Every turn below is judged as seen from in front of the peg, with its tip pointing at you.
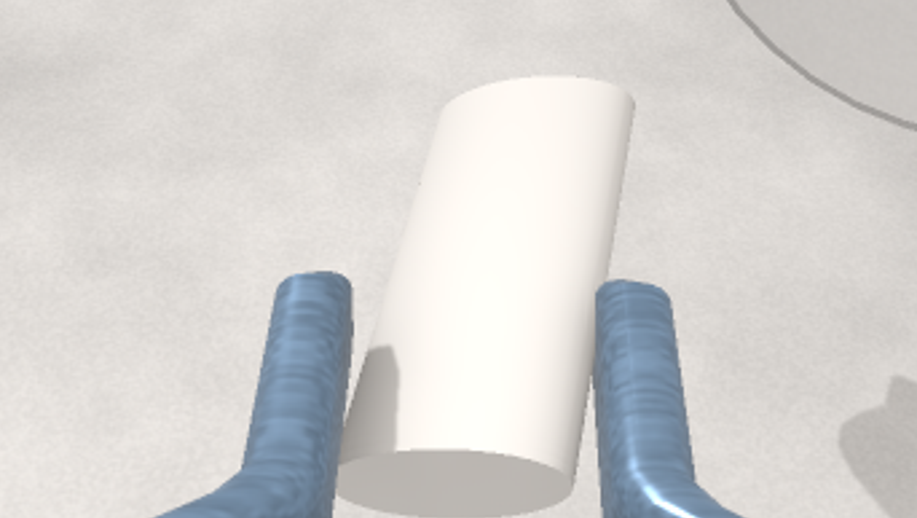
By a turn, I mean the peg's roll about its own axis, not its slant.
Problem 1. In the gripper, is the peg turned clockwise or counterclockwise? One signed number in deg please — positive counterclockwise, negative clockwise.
-19.6
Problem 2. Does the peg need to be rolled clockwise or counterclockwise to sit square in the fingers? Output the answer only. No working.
counterclockwise
